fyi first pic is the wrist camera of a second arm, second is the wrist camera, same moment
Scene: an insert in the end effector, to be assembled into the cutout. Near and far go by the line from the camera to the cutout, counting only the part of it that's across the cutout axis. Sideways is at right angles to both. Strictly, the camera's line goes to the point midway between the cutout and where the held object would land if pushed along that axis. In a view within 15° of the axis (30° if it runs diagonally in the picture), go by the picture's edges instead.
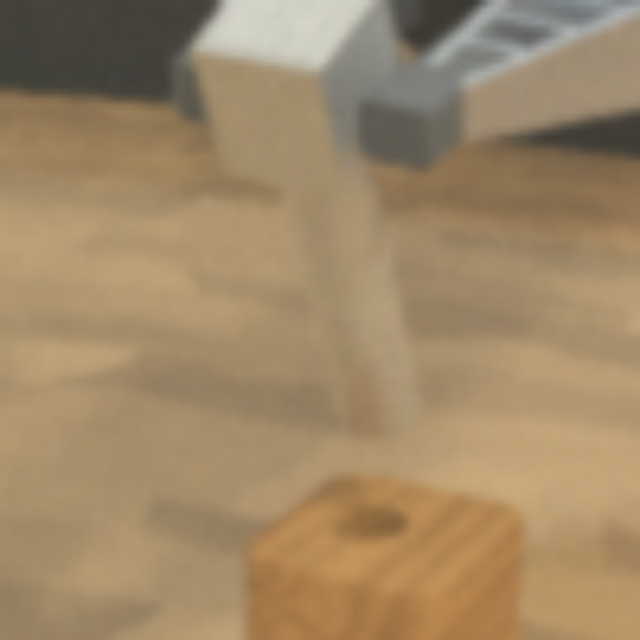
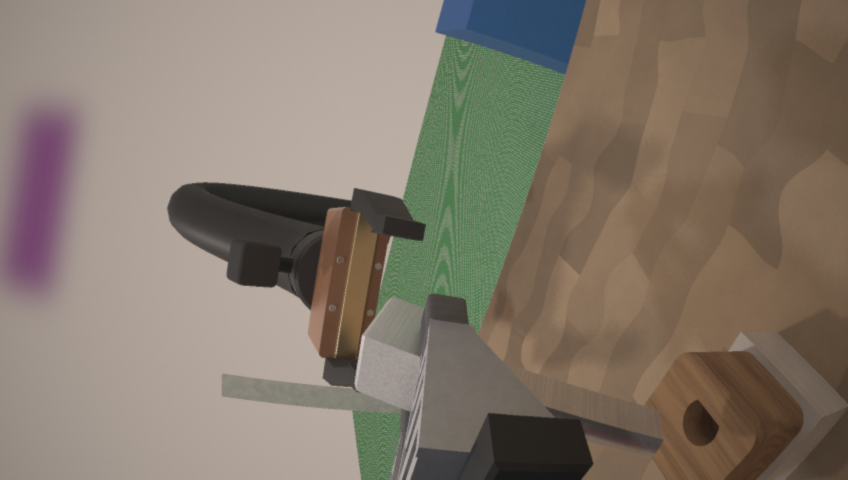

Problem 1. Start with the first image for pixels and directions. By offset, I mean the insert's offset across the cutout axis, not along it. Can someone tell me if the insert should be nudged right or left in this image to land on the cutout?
It should be nudged left.

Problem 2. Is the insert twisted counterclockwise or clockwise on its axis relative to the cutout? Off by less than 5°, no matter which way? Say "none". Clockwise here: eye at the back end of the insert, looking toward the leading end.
none

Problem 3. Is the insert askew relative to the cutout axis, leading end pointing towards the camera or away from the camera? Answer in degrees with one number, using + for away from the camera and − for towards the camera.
27.3

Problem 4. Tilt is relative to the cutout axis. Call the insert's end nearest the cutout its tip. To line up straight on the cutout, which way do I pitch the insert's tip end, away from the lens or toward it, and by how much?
Toward the lens, 27.3°
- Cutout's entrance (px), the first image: (367, 522)
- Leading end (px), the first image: (376, 407)
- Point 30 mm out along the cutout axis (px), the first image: (370, 331)
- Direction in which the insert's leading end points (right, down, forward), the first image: [0.14, 0.49, 0.86]
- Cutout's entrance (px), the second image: (700, 422)
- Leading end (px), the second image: (654, 433)
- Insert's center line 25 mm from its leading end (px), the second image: (562, 407)
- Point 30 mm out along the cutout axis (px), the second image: (623, 435)
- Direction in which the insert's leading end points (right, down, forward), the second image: [0.93, 0.31, -0.18]
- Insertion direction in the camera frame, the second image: [0.95, 0.15, 0.29]
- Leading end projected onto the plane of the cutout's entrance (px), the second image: (698, 425)
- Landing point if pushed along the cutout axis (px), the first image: (374, 523)

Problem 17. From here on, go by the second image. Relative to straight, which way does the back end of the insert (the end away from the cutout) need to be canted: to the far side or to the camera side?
Camera side

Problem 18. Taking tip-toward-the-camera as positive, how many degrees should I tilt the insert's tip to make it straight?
-20.4 degrees

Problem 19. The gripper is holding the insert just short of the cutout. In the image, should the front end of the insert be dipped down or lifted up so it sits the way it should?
up

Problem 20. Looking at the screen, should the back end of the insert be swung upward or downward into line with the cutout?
downward
